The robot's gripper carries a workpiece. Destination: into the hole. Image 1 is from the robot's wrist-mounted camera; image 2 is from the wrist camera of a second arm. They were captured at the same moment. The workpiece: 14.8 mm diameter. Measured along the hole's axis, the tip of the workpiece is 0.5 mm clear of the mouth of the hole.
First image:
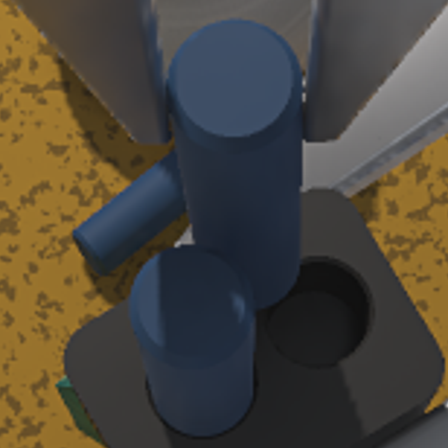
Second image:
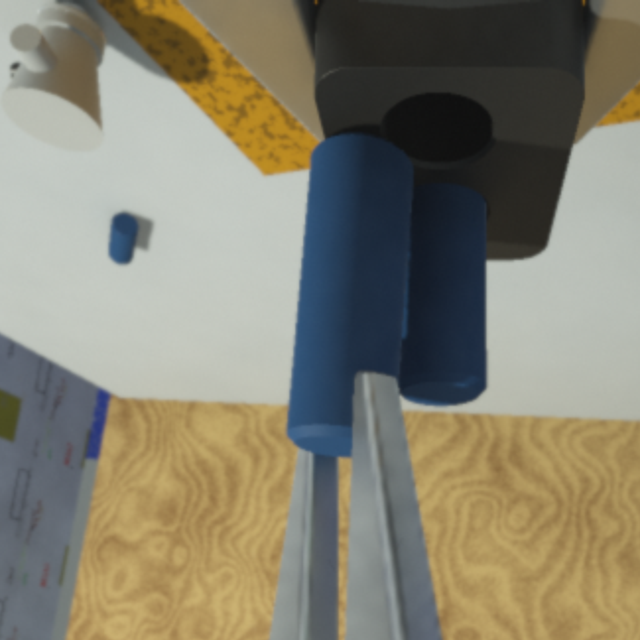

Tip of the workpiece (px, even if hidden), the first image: (249, 263)
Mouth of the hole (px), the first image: (318, 312)
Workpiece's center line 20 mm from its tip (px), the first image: (243, 190)
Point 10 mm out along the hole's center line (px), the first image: (323, 285)
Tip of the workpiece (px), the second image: (363, 159)
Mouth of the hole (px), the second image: (439, 133)
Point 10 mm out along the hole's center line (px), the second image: (438, 201)
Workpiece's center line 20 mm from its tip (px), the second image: (352, 292)
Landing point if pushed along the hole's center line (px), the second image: (363, 156)
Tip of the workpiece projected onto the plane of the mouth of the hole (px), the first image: (249, 264)
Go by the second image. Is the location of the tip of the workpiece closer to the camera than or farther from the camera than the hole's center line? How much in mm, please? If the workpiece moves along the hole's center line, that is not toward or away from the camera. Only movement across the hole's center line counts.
5.8 mm farther
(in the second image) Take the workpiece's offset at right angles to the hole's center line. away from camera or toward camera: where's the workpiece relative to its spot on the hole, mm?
away from camera, 5.8 mm
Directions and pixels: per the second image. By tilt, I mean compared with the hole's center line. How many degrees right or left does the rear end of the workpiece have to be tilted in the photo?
4° right.
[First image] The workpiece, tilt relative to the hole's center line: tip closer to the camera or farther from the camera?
Closer
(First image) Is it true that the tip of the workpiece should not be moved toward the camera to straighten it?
Yes
